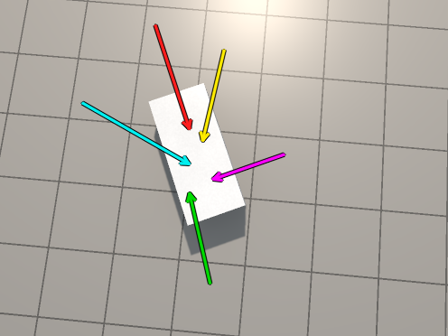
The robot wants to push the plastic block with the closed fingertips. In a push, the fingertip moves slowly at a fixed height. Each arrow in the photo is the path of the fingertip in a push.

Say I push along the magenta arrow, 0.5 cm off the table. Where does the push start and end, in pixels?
From [283, 154] to [213, 179]

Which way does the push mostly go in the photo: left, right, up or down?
left

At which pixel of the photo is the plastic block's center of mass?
[198, 154]

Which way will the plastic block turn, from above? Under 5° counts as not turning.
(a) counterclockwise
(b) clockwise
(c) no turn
b
